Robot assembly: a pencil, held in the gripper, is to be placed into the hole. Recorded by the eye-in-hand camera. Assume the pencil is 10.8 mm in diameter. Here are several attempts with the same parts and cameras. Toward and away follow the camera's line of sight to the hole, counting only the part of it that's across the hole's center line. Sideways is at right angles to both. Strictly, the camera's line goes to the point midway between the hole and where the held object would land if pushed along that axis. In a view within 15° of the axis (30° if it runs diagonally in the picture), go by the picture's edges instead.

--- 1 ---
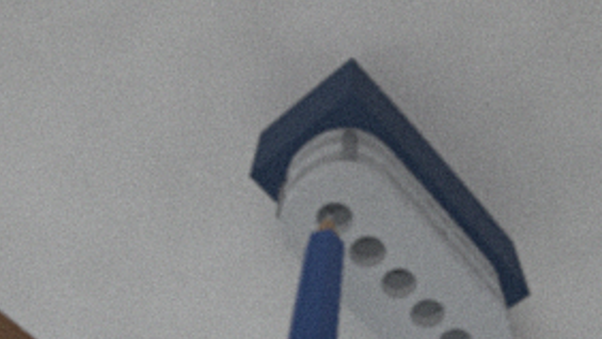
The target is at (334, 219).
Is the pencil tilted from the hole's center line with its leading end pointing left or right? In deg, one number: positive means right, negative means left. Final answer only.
+2

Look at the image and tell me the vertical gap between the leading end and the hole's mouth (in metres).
0.005 m

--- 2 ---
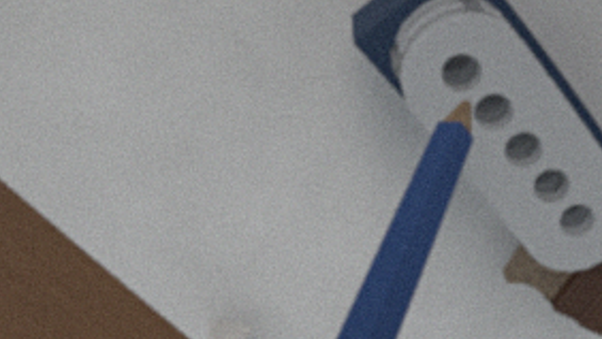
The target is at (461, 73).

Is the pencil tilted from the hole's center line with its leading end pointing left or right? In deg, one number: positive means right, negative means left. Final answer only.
+20

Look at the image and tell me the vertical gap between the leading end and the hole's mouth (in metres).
0.014 m

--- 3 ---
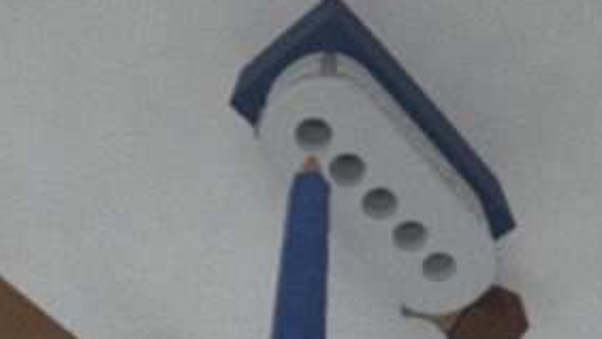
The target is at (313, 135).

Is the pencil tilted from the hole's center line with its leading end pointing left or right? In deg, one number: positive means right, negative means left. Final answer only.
0

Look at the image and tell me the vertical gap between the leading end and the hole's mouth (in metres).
0.013 m

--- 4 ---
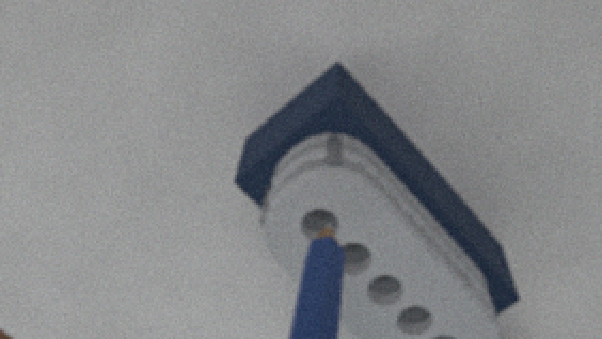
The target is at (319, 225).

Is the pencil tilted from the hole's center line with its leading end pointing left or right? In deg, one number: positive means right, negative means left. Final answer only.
+2

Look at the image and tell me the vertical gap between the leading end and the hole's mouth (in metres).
0.002 m

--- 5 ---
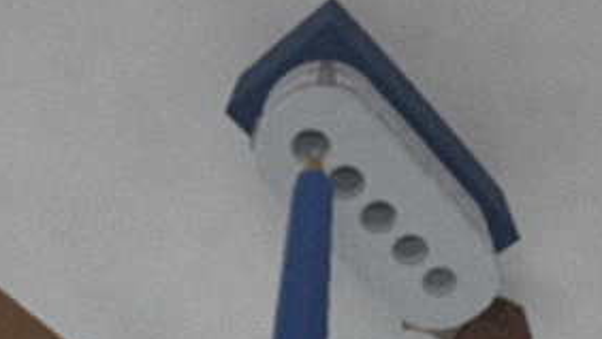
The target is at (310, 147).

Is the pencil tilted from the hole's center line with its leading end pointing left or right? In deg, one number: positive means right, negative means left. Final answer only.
0

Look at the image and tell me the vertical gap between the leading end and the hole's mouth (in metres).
0.004 m

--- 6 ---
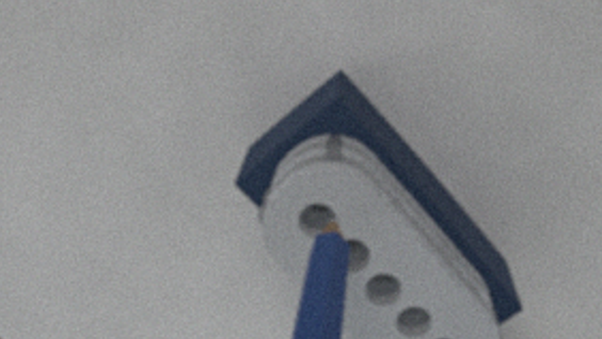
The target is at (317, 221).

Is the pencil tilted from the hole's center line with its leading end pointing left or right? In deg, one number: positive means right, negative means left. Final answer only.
+2

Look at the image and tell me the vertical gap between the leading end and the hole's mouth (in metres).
0.001 m

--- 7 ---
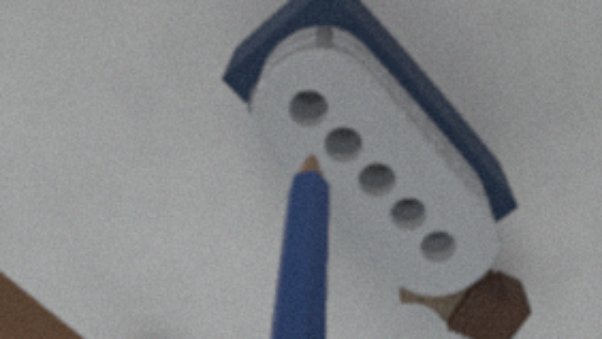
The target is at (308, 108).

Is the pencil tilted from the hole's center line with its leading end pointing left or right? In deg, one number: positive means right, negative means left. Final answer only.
0

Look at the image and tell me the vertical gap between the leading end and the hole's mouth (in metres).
0.009 m

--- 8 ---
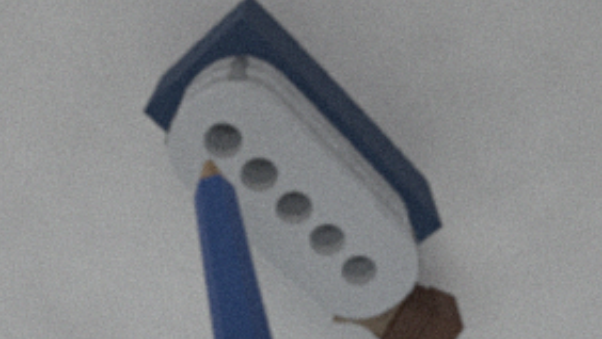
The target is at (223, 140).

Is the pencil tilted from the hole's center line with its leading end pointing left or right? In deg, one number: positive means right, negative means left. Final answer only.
-9

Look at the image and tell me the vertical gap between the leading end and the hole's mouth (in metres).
0.010 m
